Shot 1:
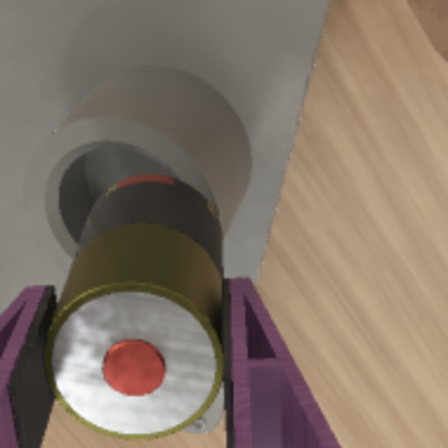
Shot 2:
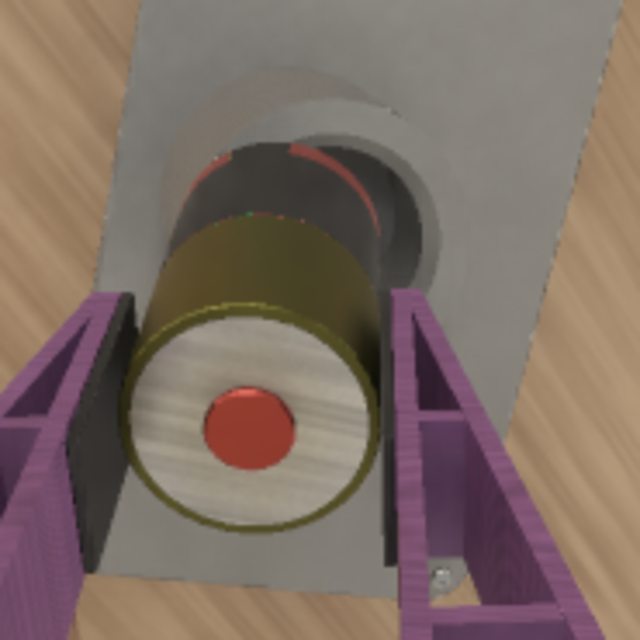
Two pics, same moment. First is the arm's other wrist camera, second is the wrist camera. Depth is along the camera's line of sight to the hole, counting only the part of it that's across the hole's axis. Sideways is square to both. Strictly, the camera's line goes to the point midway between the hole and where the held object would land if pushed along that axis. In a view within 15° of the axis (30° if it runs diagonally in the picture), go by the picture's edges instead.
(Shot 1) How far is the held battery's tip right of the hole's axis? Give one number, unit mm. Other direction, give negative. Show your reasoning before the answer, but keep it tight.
Tip at (154, 240), hole at (120, 216)
Gap along the axis ≈ 3.3 mm
Pushed straight in, it lands at (159, 232)
Its miss has a component of 41.2 px right
Scale that way ≈ 5.31 px/mm
Offset = 41.2 / 5.31 = 7.8 mm
Answer: 7.8
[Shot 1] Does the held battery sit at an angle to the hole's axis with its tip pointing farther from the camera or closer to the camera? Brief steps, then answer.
Tip at (154, 240)
50 mm back along its center line: (134, 366)
If it were straight, that would be at (58, 397)
The difference has a component of 58.6 px closer to the camera
At about 5.12 px/mm, that's 58.6 / 5.12 = 11.4 mm
Its rear end leans asin(11.4 / 50) = 13° that way, so its tip points farther from the camera
Answer: farther
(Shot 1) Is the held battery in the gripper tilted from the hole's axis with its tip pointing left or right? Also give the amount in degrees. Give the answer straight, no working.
7° left
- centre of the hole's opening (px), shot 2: (331, 248)
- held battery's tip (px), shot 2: (279, 238)
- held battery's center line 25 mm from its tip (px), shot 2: (266, 319)
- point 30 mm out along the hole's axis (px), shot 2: (386, 314)
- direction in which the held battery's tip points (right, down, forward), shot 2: [-0.06, -0.49, 0.87]
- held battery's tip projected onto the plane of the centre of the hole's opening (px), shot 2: (275, 232)
